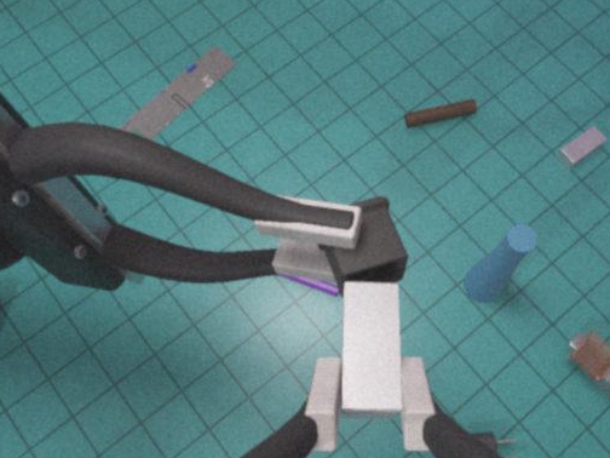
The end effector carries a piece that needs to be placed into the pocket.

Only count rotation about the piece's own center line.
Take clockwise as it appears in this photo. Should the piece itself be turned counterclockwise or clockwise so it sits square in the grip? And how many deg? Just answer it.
5° counterclockwise
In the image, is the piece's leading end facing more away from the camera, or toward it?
Away
